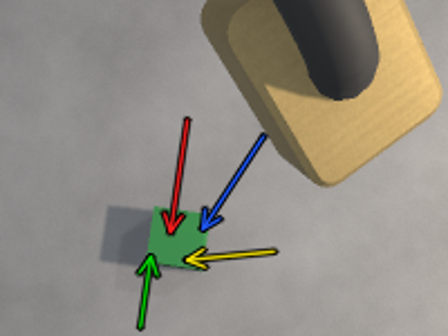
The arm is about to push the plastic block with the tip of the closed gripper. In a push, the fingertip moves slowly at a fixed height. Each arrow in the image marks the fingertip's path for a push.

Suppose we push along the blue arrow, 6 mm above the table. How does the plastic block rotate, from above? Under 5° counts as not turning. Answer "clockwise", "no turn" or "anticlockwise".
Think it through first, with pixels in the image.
The push goes from (263, 136) to (202, 228).
In the image, it goes mostly down.
The center of mass is at (178, 239).
The push's line passes right of the center of mass.
Pushing down, right of the center of mass, turns it clockwise.
Answer: clockwise
